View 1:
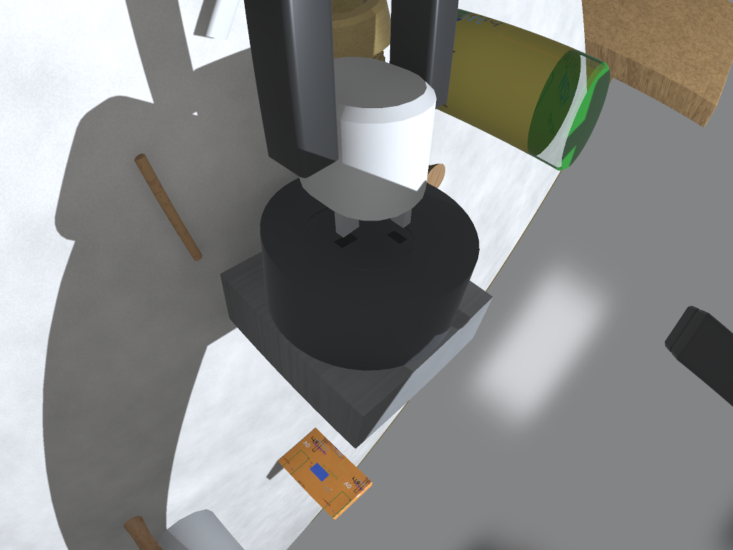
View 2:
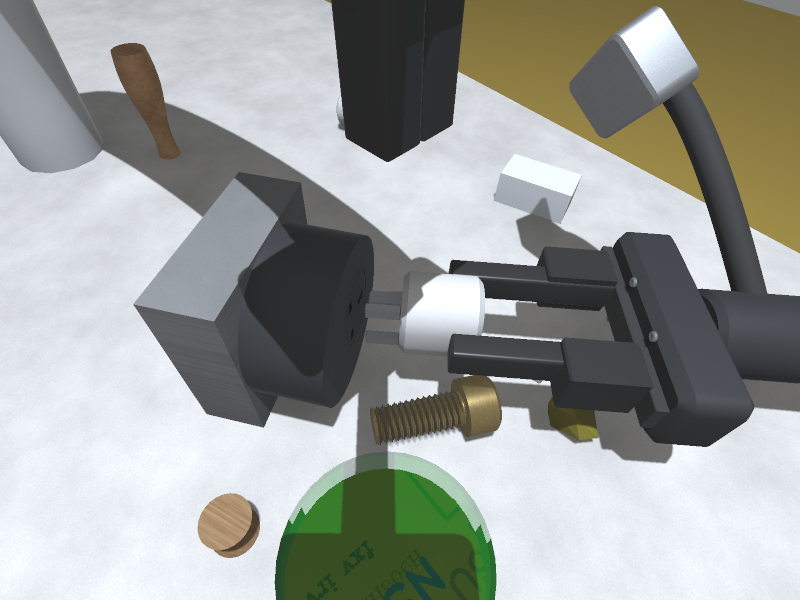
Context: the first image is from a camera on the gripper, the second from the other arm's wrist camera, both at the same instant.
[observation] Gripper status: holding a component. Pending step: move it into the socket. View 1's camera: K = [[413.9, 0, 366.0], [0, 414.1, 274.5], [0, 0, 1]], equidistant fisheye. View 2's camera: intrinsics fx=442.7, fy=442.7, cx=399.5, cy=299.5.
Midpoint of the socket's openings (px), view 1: [360, 232]
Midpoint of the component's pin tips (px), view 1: [362, 220]
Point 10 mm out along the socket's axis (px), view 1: [362, 211]
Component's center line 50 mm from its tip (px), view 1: [360, 101]
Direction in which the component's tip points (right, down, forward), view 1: [0.00, 0.63, 0.78]
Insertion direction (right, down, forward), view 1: [-0.11, 0.70, 0.70]
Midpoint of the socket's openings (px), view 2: [356, 307]
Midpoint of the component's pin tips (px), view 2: [367, 309]
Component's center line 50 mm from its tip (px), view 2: [463, 316]
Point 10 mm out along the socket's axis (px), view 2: [375, 311]
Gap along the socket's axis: 6 mm
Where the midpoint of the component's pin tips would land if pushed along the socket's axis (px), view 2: [356, 307]
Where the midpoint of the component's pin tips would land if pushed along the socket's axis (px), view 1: [360, 232]

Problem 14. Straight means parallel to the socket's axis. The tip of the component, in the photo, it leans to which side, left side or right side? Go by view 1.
right

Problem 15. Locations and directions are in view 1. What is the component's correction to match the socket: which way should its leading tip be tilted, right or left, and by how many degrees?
Left, 6 degrees

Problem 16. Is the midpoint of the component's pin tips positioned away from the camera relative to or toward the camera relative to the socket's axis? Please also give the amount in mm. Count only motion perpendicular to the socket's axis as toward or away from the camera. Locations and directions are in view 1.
0 mm

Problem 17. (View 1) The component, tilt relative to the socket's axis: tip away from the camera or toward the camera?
Away

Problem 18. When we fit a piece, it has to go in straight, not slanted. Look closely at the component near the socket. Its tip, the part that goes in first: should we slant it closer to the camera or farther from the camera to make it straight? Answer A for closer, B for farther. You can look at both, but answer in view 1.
A
